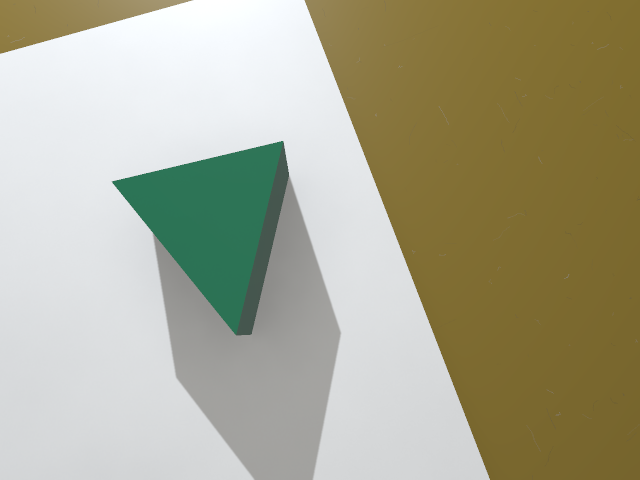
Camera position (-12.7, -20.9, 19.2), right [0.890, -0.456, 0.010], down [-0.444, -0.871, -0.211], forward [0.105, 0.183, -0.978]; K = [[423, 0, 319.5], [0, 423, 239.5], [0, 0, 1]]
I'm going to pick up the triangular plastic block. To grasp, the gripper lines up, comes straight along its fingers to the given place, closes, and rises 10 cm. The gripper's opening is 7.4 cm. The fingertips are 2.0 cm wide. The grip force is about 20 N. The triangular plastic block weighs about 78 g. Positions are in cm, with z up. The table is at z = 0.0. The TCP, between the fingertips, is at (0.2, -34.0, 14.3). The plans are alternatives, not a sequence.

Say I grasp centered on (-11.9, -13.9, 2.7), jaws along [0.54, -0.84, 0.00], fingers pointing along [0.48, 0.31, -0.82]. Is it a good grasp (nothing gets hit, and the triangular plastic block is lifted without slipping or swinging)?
No.

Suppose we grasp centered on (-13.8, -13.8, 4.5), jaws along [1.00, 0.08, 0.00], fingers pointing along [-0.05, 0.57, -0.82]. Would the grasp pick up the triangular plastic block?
No
